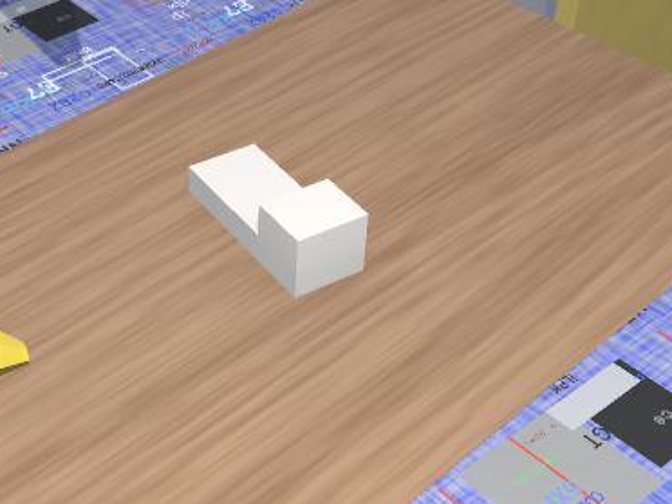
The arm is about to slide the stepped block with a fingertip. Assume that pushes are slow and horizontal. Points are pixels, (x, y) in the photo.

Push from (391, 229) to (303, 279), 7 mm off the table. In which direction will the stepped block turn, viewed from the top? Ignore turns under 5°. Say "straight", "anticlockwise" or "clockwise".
clockwise
